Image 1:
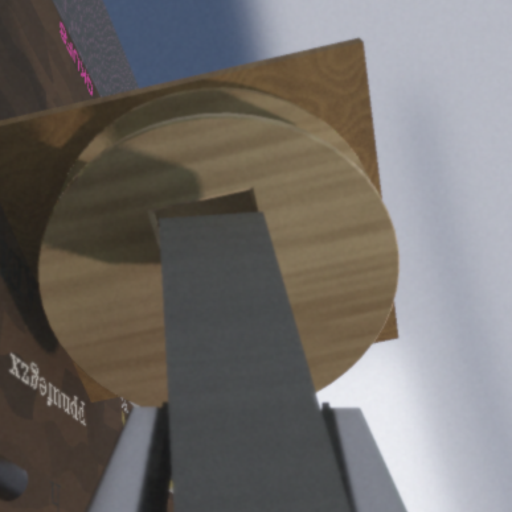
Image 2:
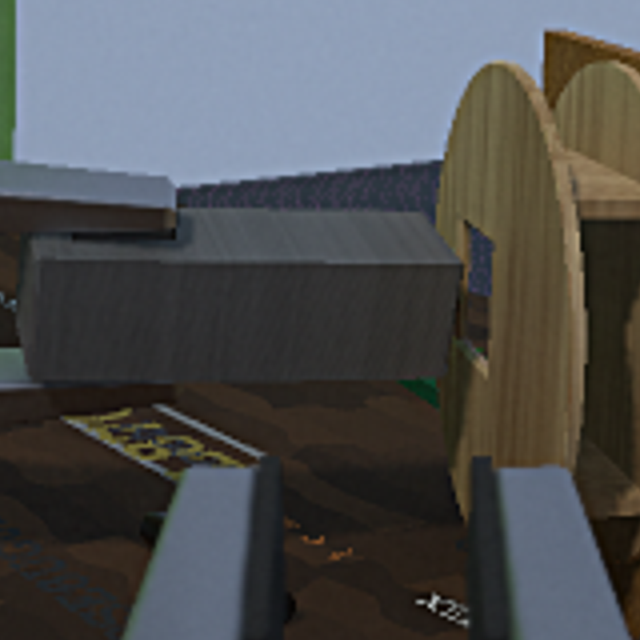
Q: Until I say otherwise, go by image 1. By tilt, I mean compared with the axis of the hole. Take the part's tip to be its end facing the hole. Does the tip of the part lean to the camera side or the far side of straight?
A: It leans to the camera side, by 6.4°.

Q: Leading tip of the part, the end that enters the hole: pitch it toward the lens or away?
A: Away

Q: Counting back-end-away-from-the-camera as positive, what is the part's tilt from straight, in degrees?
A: 6.4 degrees

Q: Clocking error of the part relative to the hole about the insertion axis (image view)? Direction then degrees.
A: CW 12.3 deg

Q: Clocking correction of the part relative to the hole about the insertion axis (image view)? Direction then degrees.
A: CCW 12.3 deg

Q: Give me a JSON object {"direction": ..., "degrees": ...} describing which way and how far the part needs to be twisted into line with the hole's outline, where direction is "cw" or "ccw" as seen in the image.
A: {"direction": "ccw", "degrees": 12.3}

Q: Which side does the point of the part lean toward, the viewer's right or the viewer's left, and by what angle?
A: The viewer's left, 4.1°

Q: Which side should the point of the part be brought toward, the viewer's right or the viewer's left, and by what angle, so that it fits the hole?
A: The viewer's right, 4.1°

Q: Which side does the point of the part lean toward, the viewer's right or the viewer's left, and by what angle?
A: The viewer's left, 4.1°

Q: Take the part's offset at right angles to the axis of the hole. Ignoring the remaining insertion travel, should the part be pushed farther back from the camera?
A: Yes.

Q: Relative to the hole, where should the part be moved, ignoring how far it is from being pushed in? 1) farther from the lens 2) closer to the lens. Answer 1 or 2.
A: 1

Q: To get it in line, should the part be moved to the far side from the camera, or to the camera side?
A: To the far side from the camera, 1.1 mm.
